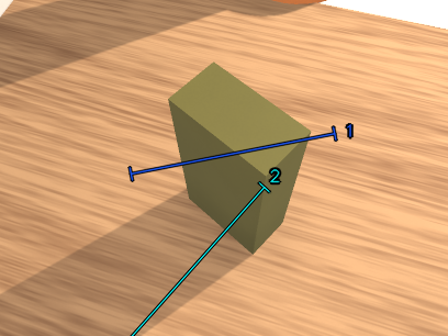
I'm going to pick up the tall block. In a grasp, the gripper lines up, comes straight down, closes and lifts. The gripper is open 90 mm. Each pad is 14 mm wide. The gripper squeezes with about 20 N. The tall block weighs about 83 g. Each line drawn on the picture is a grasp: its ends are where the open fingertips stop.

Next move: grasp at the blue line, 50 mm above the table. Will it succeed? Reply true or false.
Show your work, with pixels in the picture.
Open fingertips: [131, 173] and [334, 133]
Way in: clear.
The fingers overlap it by 35 mm from their tips.
Width at the pads: 36 mm
Once gripped, the pads press on it head-on.
Weight: about 83 g
Center of mass: [236, 172], 6 mm horizontally from the middle of where it's gripped
The pads can hold that.
Answer: true
